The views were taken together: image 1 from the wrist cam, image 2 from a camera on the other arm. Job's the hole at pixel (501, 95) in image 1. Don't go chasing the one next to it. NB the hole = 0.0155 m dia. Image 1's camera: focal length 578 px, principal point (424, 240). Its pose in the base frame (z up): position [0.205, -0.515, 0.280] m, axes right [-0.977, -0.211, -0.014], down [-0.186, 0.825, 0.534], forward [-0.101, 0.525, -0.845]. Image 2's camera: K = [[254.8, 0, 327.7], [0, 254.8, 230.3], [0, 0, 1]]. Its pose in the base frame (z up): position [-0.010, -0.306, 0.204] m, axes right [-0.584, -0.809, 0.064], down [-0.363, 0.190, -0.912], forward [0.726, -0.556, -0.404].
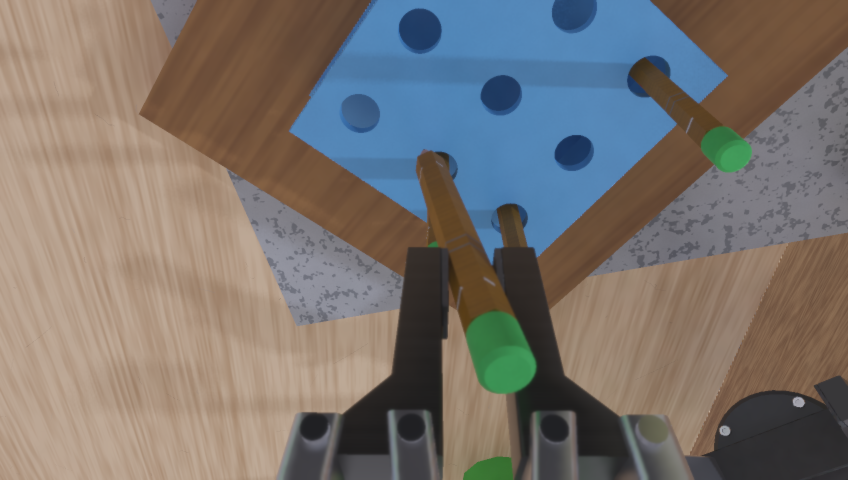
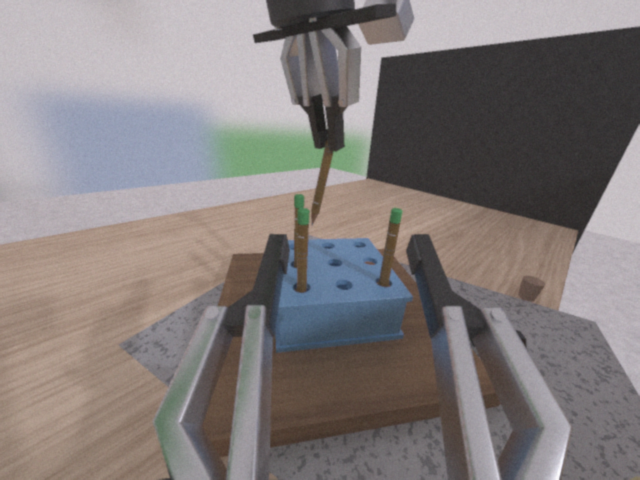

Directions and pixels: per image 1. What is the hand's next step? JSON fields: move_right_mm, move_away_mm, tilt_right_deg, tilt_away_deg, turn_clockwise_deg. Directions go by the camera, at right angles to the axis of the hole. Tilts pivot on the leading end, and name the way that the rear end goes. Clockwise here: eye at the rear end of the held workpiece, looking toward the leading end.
{"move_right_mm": 29.1, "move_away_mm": -2.7, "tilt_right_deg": -8, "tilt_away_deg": 5, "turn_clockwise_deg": 0}
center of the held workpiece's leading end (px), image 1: (424, 150)
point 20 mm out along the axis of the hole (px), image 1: (507, 114)
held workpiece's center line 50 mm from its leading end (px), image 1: (445, 208)
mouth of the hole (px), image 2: (335, 262)
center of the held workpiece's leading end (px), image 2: (311, 225)
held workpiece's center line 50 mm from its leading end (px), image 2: (322, 178)
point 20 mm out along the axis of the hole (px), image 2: (336, 245)
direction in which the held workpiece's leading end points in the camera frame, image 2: [-0.23, 0.89, 0.40]
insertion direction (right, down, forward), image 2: [-0.06, 0.91, 0.40]
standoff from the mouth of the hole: 34 mm
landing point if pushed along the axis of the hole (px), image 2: (310, 254)
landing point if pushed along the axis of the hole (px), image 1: (425, 114)
